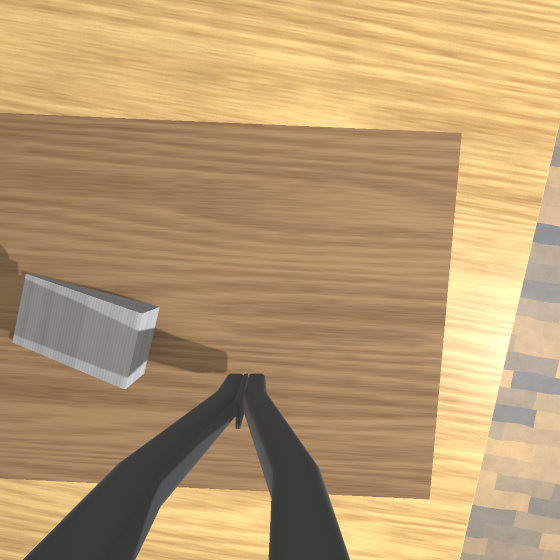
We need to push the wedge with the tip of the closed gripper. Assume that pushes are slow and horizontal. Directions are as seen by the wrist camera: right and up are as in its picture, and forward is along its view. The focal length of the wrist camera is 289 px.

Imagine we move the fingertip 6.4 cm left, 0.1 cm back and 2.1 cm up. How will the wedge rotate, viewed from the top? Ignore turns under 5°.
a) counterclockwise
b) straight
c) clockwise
b

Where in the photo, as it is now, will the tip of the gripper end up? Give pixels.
(124, 346)

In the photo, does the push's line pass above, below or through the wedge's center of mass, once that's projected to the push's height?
Through it

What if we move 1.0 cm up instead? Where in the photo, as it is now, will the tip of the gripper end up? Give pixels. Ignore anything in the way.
(246, 365)

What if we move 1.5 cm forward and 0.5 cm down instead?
(249, 384)

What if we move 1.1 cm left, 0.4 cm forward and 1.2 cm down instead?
(226, 404)
